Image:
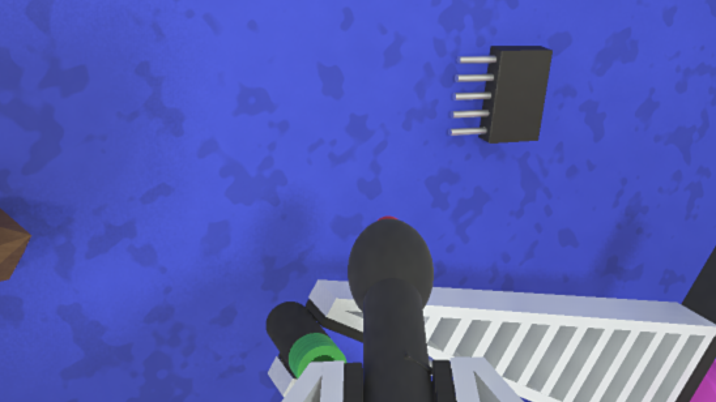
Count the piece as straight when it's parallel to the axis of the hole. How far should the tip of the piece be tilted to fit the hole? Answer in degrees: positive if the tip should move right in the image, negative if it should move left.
-20°
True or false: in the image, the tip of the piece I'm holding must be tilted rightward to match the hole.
False
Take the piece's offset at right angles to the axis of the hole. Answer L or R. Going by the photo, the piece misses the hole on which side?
R
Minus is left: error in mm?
8.8 mm
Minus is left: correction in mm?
-8.8 mm
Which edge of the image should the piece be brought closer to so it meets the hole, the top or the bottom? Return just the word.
bottom
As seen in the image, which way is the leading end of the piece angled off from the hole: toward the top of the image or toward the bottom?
top
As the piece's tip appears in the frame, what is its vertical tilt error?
Tip tilted up
